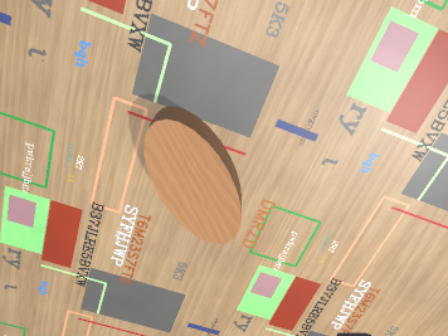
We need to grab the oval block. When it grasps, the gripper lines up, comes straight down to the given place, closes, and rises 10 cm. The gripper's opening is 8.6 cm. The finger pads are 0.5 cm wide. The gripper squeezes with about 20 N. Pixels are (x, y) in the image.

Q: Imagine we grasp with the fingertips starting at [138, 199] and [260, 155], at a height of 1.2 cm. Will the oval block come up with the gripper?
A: Yes.
